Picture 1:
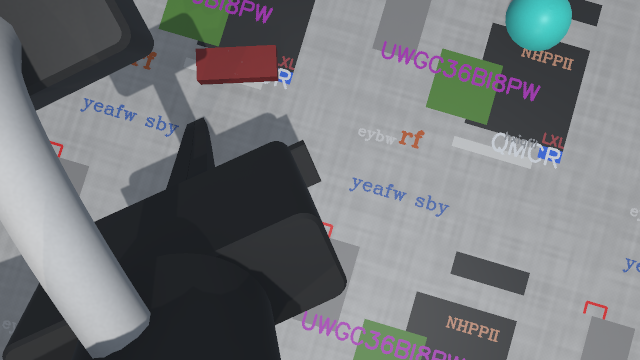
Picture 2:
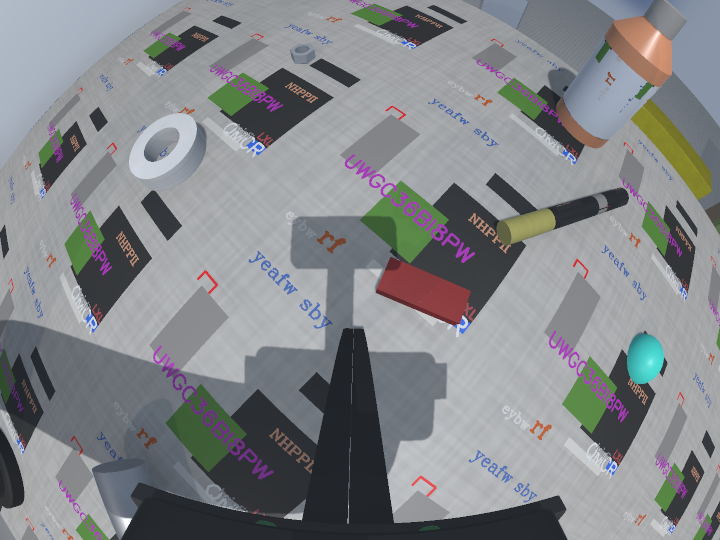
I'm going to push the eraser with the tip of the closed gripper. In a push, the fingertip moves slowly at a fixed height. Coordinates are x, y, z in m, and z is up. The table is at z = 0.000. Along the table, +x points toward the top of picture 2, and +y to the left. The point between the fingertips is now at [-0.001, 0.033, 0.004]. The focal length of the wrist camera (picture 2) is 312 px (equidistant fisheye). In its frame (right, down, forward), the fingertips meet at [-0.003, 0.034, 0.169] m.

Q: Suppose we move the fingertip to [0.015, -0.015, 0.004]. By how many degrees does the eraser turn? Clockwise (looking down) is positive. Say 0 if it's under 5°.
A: -20
